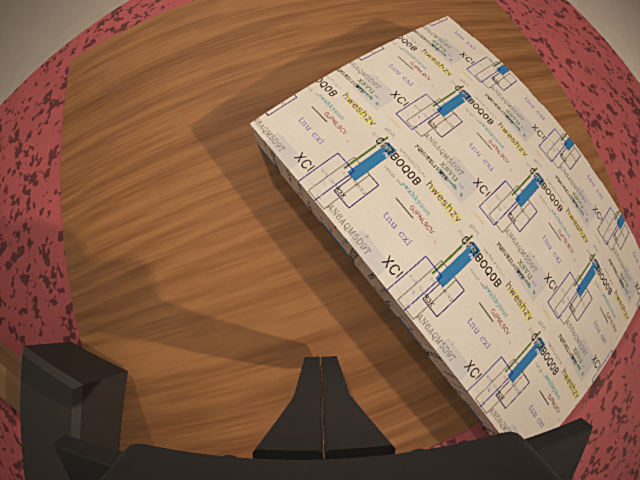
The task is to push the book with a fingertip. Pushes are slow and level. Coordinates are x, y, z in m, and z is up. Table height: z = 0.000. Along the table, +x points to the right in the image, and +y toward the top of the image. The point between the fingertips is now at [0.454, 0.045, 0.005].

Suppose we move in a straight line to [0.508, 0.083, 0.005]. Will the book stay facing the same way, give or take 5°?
Yes

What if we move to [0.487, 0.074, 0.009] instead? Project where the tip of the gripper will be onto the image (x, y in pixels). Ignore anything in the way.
[398, 296]
